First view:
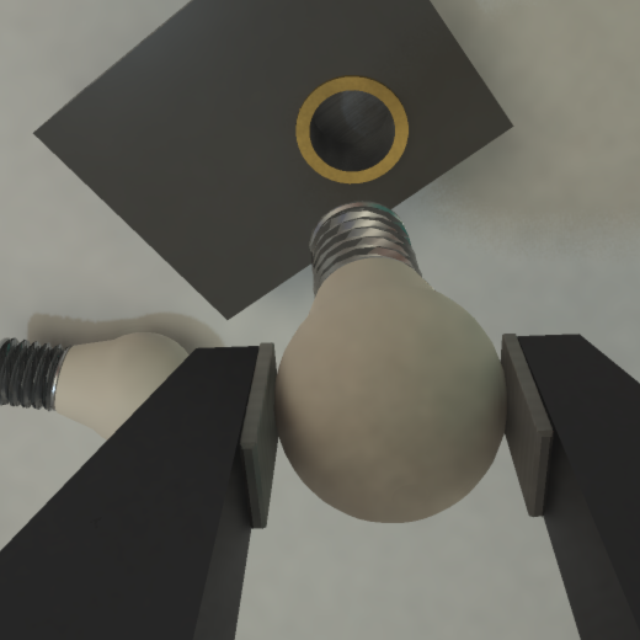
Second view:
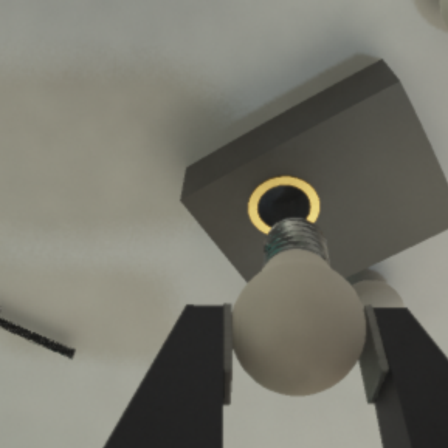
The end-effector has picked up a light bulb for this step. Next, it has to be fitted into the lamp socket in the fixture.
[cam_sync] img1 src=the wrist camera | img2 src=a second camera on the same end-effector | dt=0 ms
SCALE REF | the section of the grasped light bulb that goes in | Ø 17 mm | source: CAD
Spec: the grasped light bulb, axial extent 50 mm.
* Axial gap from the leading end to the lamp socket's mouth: 31.2 mm
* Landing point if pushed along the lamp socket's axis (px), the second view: (287, 185)
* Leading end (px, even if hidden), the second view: (295, 243)
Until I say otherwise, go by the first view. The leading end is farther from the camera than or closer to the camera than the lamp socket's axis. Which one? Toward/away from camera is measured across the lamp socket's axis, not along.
Farther
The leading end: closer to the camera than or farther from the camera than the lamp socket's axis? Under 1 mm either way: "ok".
Farther
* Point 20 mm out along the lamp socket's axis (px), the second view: (288, 244)
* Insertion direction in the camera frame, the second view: [0.04, -0.61, 0.79]
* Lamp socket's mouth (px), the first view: (352, 132)
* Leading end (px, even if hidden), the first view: (358, 241)
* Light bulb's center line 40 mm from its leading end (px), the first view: (396, 425)
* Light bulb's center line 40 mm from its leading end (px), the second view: (298, 342)
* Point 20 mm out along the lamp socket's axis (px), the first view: (356, 169)
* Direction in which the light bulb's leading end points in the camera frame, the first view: [-0.13, -0.52, 0.84]
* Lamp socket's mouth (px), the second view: (284, 208)
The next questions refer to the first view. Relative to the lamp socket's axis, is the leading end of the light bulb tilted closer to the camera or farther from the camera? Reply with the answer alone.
Closer
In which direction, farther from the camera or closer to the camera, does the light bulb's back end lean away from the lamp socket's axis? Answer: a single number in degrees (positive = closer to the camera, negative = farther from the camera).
-5
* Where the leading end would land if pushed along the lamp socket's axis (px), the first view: (352, 170)
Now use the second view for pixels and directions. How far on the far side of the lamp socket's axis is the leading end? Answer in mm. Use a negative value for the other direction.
-8.2
